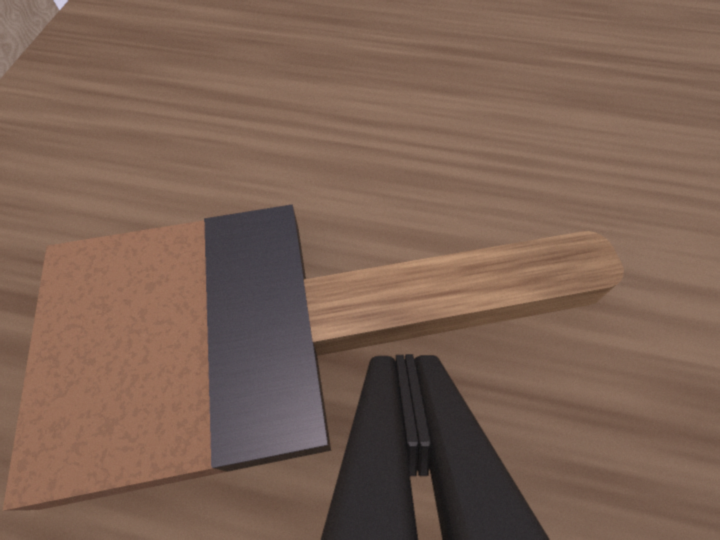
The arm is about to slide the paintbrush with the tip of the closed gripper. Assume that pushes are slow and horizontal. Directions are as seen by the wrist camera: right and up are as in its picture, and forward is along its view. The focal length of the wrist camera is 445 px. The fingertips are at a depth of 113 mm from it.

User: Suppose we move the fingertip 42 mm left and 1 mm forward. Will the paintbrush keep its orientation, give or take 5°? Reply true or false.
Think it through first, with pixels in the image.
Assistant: The push goes from (404, 367) to (237, 368).
In the image, it goes mostly left.
The center of mass is at (270, 324).
The push's line passes below the center of mass.
Pushing left, below the center of mass, turns it clockwise.
Answer: false
